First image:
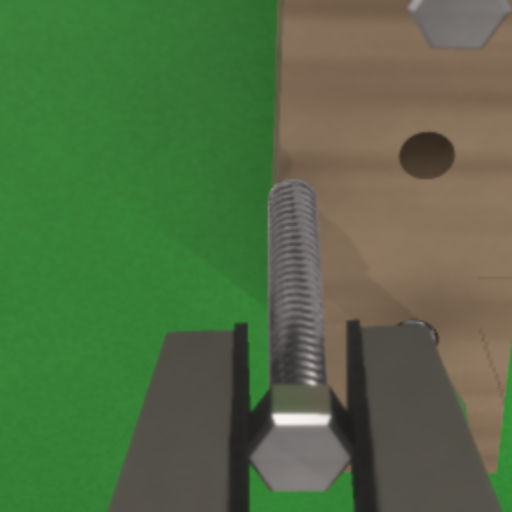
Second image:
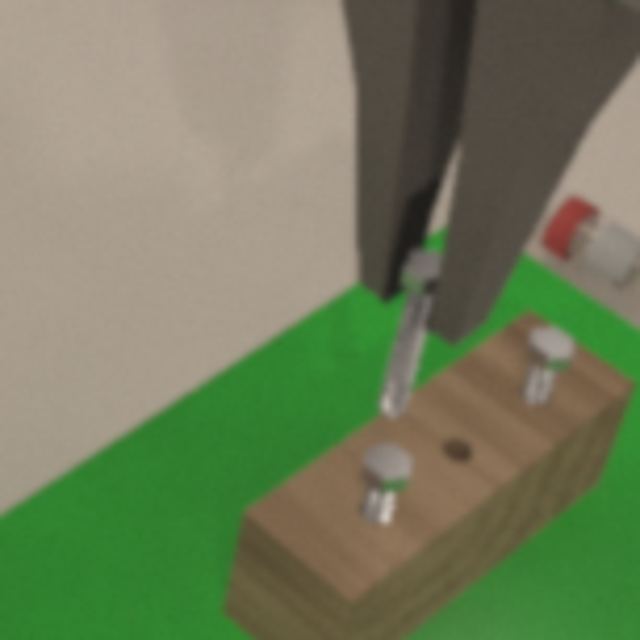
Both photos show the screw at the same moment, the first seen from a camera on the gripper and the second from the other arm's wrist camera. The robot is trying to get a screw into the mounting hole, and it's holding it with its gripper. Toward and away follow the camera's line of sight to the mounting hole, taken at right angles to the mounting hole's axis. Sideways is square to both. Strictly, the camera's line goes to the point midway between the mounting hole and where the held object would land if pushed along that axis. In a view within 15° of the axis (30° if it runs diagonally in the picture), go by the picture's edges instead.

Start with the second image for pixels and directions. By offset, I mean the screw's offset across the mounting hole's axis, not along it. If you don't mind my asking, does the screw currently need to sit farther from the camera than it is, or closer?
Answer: closer
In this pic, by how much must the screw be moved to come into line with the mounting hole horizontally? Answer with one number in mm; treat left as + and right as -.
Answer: -10.7 mm
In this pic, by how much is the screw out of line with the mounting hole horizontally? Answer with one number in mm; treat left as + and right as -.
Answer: +10.7 mm
